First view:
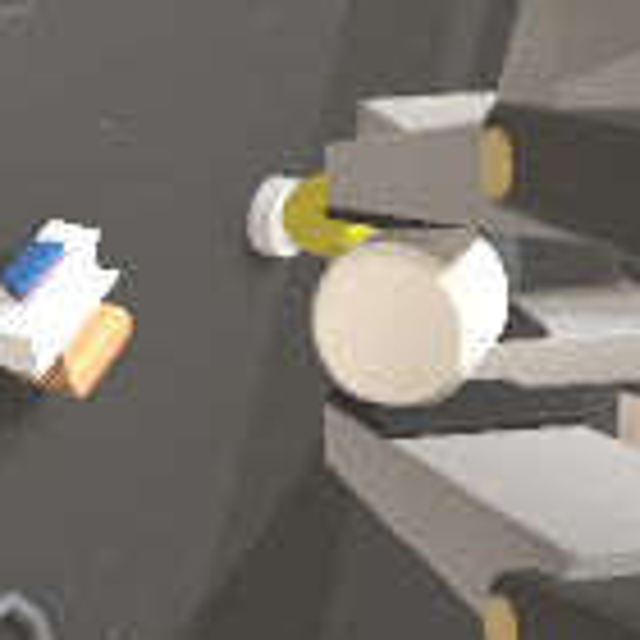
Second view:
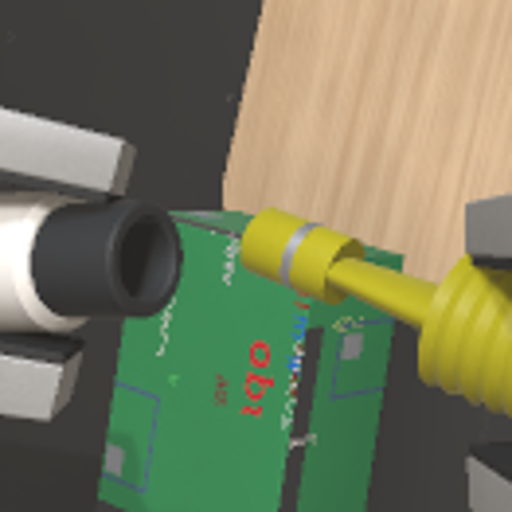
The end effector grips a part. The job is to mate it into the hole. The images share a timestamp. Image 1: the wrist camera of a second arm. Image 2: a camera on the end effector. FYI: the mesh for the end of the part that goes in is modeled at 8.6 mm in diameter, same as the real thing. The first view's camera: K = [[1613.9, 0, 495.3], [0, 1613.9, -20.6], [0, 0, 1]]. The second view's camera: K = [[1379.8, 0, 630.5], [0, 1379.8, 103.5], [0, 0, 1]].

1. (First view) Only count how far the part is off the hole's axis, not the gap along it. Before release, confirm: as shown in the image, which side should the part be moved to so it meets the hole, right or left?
Right
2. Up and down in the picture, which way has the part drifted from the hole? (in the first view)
Up
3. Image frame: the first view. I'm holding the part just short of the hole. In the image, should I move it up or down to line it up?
down
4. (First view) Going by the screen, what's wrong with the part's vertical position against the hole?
It's high
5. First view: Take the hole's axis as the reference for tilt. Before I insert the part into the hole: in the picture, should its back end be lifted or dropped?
Lifted
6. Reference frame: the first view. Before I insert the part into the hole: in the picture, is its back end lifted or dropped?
Dropped
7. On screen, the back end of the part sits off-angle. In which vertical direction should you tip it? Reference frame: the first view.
Up
